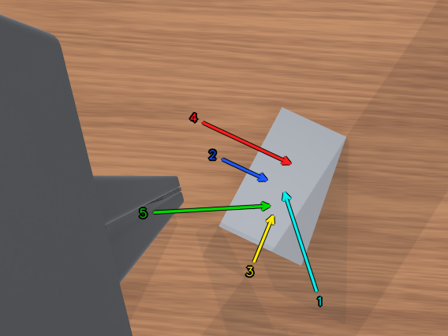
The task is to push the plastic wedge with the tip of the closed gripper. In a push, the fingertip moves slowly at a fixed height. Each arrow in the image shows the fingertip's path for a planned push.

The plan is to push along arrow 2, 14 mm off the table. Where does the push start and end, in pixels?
From [222, 159] to [265, 179]

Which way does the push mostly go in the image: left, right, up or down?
right

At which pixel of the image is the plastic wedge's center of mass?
[283, 189]

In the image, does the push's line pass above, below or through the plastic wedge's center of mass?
Through it

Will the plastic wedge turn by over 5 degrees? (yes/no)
no
